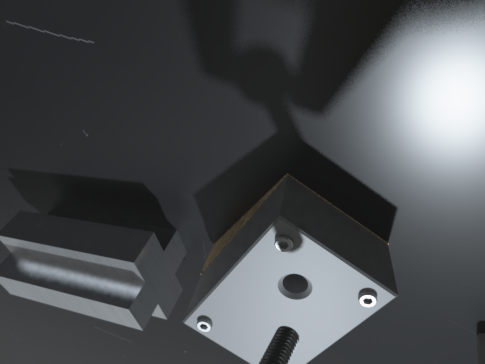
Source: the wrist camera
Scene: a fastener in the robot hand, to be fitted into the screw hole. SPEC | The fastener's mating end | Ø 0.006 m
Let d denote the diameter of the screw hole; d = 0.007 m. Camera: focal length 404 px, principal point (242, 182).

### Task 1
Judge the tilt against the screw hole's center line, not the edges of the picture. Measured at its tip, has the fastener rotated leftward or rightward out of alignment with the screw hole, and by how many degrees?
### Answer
Rightward, 16.3°

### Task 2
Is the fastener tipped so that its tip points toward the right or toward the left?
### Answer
Its tip points toward the right.

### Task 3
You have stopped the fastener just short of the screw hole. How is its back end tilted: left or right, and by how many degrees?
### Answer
Left, 16.3°
